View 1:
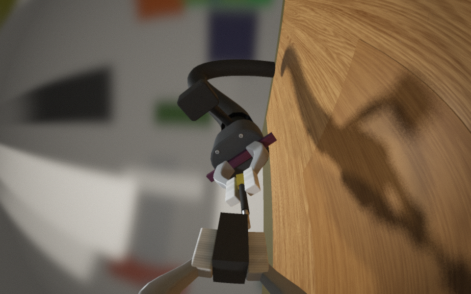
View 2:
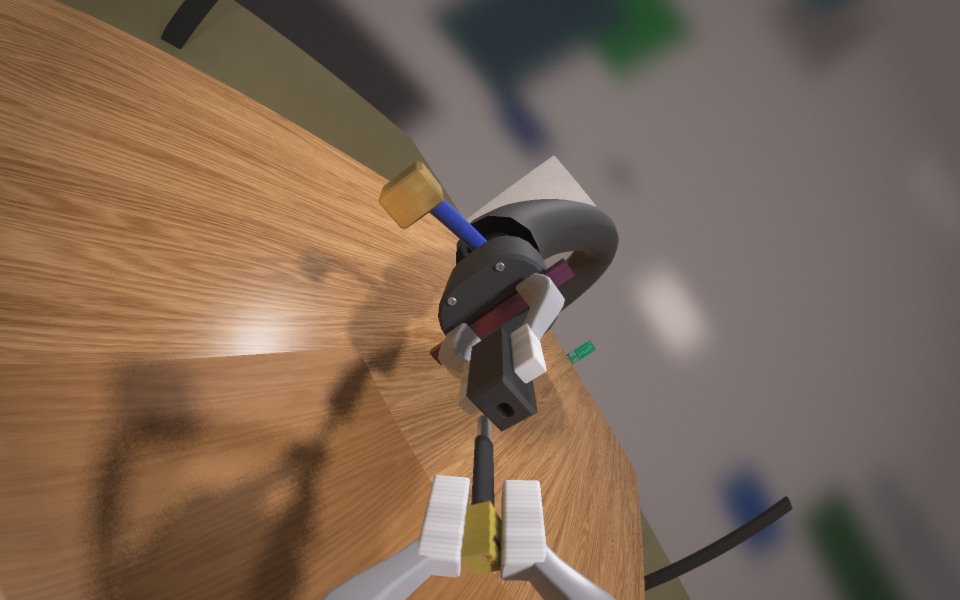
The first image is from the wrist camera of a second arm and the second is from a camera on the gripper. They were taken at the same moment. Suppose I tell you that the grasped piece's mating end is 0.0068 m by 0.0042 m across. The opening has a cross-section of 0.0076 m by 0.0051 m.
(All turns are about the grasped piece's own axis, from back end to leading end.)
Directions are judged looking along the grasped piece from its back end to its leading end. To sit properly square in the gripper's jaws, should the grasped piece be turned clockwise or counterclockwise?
clockwise
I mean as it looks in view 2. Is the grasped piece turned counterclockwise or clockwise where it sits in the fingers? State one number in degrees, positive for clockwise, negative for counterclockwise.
-23
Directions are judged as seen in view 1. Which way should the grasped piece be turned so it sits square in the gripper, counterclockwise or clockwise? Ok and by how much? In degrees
counterclockwise, 23 degrees
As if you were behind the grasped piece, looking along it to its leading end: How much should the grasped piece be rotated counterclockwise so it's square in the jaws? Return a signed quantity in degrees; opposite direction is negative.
-23
